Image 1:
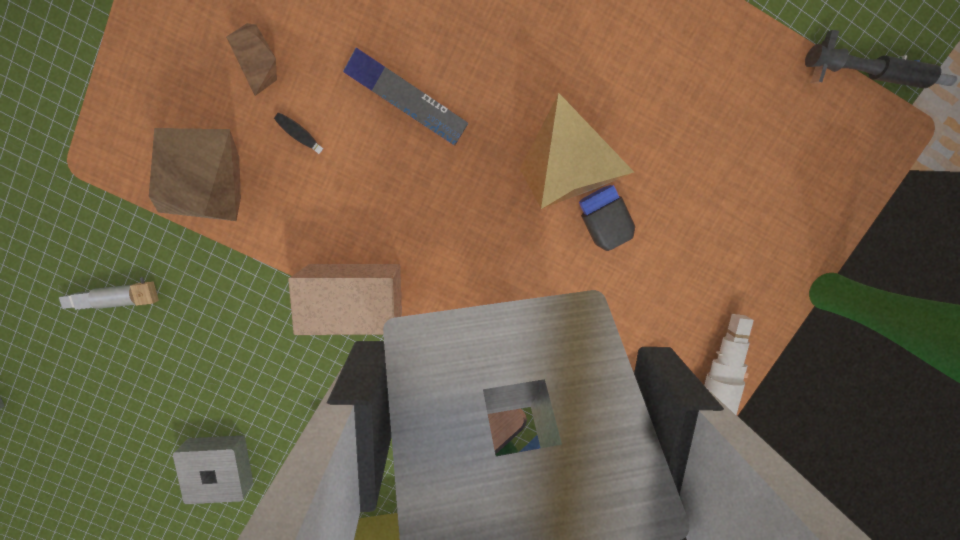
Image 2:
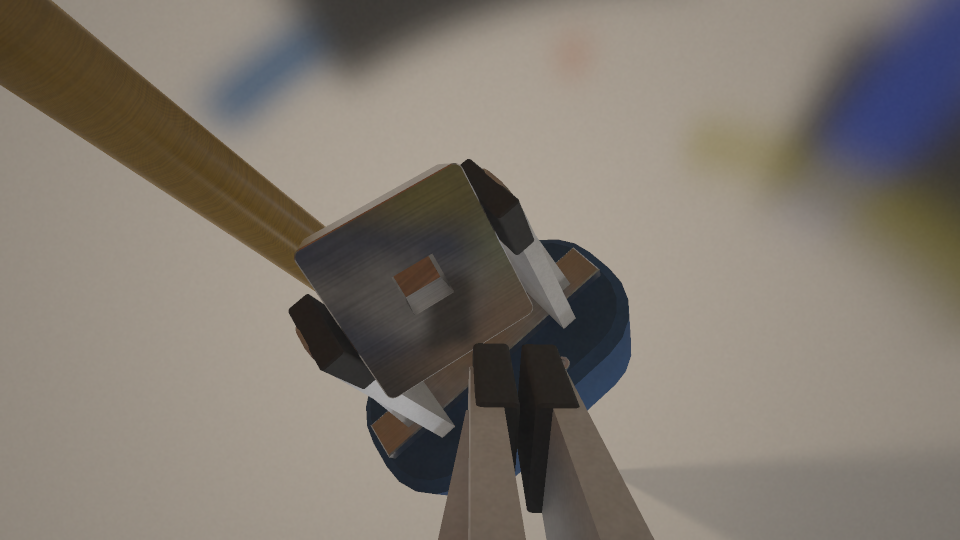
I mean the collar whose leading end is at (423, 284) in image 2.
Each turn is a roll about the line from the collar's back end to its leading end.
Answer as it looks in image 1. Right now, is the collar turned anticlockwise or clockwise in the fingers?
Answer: anticlockwise
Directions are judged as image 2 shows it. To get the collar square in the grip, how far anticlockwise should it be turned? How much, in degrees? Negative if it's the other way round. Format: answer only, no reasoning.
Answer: 10
